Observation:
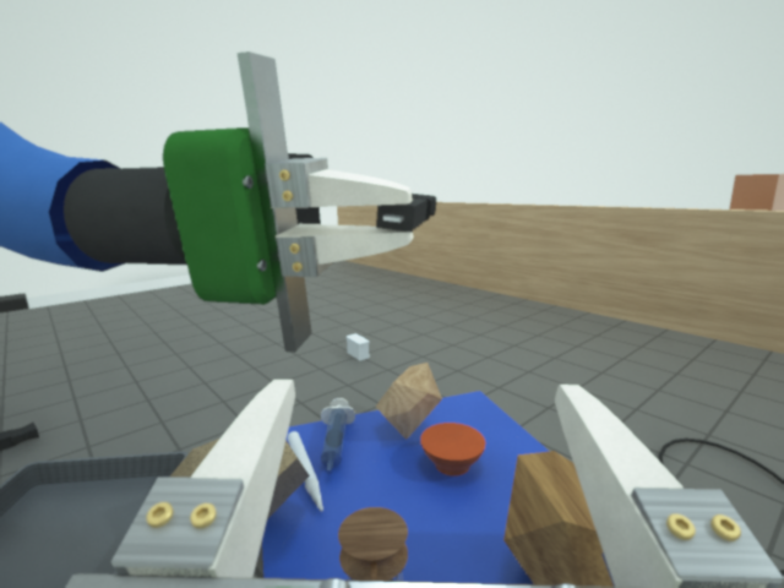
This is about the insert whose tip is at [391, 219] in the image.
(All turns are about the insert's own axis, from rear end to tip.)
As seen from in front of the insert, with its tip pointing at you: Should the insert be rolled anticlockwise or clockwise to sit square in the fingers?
anticlockwise

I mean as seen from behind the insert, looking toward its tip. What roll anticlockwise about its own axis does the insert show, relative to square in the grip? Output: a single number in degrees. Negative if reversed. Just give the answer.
+7

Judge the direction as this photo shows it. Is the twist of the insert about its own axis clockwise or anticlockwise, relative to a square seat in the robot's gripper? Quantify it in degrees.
clockwise, 7°
